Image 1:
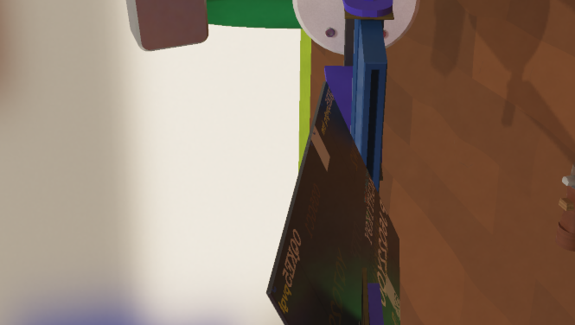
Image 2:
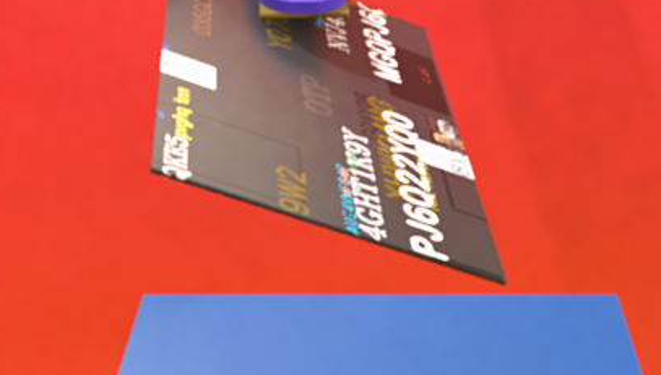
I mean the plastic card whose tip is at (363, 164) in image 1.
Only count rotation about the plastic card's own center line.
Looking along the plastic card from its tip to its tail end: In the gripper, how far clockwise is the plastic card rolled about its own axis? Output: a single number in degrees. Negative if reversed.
23
